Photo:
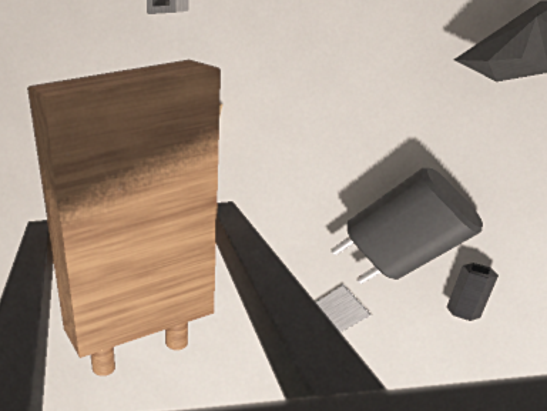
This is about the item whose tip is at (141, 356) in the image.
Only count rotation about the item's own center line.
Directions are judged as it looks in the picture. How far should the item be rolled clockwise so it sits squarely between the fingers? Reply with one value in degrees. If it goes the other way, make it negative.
20

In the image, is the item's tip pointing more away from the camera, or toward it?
Away

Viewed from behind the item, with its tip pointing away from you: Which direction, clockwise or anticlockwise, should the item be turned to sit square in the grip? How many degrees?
20° clockwise
